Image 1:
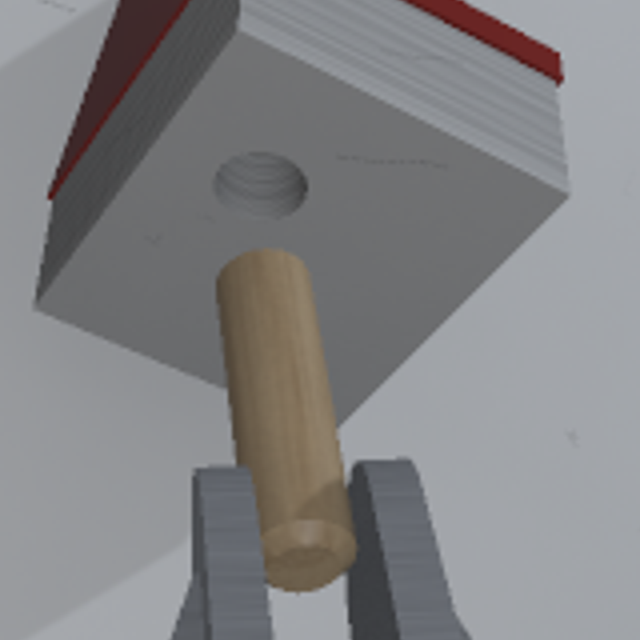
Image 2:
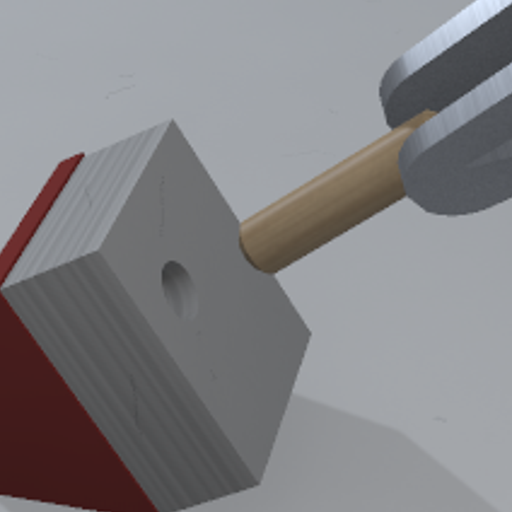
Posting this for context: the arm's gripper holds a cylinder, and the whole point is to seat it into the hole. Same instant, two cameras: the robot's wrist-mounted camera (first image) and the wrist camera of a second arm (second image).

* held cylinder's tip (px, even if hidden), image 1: (261, 274)
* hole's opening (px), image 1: (260, 187)
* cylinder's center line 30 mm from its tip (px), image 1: (304, 569)
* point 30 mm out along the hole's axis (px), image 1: (242, 464)
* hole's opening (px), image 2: (180, 290)
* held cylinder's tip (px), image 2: (251, 251)
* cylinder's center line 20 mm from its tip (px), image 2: (381, 173)
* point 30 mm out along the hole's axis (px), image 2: (383, 212)
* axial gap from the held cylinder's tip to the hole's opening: 12.0 mm
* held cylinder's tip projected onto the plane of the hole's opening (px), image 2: (172, 282)
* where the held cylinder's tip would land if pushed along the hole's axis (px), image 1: (267, 173)

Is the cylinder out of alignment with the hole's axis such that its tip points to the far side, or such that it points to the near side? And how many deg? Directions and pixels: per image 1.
far side, 4°

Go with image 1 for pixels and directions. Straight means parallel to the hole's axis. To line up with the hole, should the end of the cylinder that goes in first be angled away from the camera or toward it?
toward

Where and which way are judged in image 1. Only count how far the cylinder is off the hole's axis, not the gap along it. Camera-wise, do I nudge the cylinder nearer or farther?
farther

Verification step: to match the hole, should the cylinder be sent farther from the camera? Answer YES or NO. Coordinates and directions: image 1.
YES

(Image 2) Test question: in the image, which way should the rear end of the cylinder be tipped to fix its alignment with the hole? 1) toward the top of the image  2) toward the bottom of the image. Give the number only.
2

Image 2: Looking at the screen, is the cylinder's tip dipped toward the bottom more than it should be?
Yes
